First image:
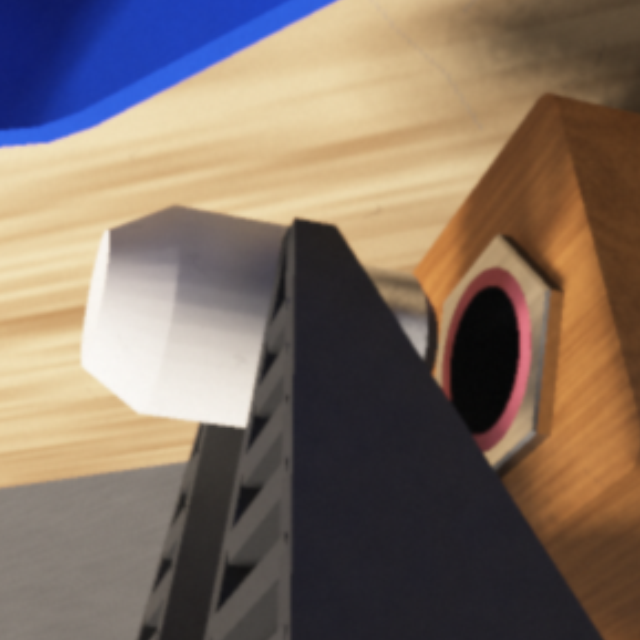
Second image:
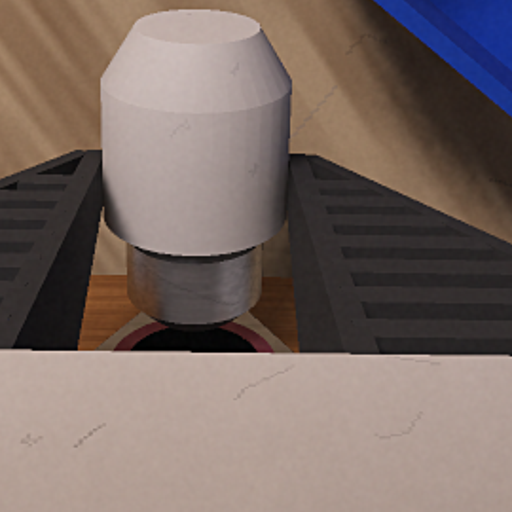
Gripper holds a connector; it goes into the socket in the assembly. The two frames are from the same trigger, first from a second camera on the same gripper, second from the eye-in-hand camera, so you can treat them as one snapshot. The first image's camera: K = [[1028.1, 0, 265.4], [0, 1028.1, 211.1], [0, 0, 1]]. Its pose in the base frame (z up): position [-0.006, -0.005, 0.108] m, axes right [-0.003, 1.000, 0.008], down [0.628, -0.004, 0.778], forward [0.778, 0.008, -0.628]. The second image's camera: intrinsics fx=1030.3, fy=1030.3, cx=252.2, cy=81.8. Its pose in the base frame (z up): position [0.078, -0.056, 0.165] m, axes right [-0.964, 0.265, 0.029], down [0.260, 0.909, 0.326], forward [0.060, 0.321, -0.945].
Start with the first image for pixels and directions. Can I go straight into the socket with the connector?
Yes. It's lined up and straight, so slide it straight in.
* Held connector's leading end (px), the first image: [416, 349]
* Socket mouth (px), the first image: [482, 359]
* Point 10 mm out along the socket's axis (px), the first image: [408, 347]
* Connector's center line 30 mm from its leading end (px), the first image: [175, 310]
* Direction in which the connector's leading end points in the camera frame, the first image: [0.96, 0.18, 0.23]
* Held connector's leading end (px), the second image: [194, 305]
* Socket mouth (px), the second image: [193, 361]
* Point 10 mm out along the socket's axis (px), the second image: [194, 298]
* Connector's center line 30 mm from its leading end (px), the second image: [196, 97]
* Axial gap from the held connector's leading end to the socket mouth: 9.0 mm
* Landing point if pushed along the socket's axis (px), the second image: [193, 362]
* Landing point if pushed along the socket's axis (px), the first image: [482, 360]
